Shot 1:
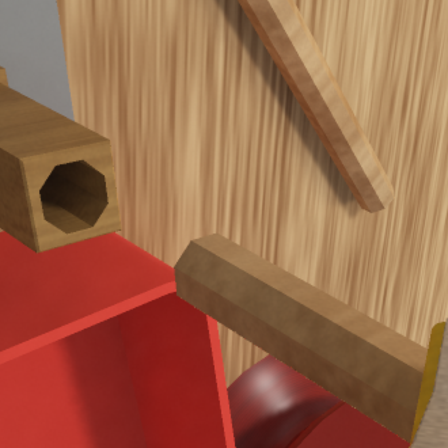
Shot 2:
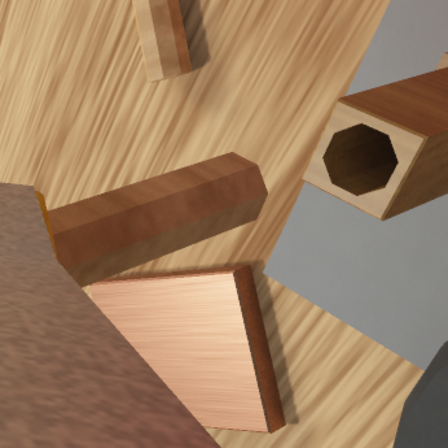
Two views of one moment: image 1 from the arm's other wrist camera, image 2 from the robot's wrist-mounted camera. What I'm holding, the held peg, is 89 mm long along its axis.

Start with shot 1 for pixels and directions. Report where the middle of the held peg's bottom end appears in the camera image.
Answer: (205, 270)

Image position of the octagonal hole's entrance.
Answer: (74, 197)

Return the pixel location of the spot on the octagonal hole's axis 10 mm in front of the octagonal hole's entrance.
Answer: (107, 217)

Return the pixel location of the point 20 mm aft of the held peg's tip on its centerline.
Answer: (290, 320)

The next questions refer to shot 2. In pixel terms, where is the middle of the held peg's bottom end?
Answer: (233, 189)

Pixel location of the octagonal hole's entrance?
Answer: (359, 160)

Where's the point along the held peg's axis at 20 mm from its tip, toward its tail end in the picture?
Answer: (149, 219)

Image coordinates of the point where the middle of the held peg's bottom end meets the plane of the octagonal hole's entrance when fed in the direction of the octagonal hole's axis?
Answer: (350, 149)

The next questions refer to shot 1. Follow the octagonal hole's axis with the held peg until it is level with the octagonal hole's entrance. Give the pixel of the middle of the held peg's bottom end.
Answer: (87, 200)

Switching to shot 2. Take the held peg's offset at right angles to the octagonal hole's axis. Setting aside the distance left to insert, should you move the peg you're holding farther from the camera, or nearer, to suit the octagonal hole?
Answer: Nearer
